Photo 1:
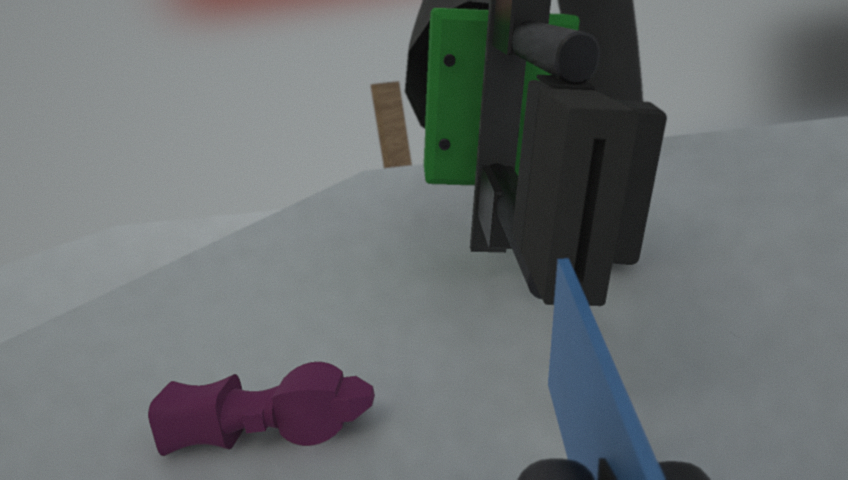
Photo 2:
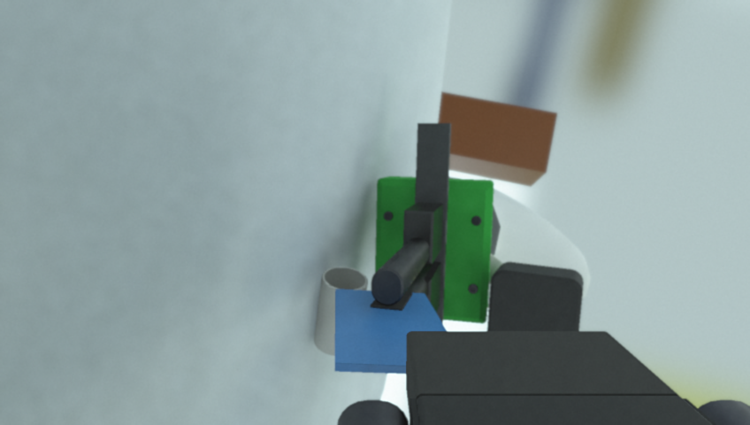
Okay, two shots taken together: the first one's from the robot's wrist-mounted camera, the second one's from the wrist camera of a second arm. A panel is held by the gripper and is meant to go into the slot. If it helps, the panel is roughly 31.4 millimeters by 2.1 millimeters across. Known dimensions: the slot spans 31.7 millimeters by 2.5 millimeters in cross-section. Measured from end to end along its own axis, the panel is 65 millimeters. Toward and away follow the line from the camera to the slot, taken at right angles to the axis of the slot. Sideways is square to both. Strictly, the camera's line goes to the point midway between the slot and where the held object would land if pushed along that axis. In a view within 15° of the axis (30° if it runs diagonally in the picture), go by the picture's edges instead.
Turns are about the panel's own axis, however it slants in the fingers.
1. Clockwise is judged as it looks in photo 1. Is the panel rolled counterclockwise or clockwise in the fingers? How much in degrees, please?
3° counterclockwise
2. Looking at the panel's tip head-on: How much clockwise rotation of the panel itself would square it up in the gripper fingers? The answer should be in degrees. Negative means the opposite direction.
-3
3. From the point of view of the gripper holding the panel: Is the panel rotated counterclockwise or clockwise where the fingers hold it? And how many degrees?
3° counterclockwise
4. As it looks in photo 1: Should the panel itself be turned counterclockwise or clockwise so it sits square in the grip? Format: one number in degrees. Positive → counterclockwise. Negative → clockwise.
-3
